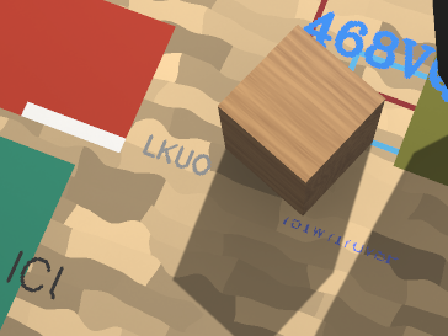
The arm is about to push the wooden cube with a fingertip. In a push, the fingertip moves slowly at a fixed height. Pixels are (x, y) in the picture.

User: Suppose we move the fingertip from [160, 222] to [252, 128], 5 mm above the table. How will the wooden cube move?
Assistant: It slides, and turns clockwise by about 25° (seen from above).
